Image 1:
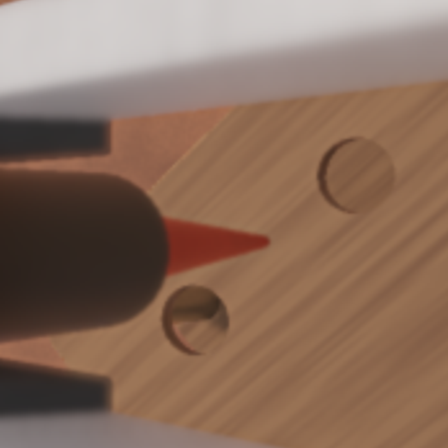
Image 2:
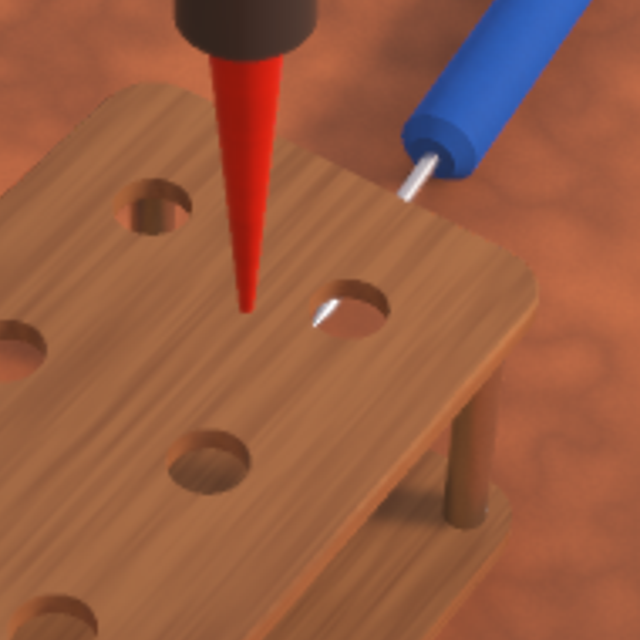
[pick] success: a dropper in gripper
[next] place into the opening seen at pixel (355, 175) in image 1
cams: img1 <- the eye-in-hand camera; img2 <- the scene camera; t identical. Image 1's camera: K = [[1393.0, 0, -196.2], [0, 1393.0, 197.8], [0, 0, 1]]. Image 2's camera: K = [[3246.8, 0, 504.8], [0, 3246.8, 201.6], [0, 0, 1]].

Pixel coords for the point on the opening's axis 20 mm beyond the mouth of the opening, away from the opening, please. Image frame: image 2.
(210, 323)
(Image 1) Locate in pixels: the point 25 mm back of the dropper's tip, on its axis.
(163, 246)
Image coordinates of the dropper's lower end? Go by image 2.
(246, 308)
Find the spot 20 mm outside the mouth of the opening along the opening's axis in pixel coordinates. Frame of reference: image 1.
(289, 170)
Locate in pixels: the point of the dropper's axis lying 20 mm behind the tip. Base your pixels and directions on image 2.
(246, 160)
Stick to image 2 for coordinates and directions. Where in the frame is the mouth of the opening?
(208, 461)
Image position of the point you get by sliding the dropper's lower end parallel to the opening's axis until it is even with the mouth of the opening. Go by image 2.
(243, 398)
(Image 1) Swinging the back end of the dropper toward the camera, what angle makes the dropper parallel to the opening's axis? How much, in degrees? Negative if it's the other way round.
-1
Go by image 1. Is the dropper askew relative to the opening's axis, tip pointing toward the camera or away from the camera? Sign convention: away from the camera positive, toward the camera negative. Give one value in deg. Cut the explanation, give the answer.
1
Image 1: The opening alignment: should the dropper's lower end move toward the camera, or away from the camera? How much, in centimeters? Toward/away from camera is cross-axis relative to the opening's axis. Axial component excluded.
0.50 cm toward
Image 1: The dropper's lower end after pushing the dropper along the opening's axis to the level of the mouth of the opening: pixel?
(308, 240)
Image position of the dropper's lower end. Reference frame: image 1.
(263, 241)
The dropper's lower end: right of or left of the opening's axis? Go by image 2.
Right
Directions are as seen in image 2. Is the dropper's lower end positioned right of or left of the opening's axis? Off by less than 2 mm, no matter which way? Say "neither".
Right
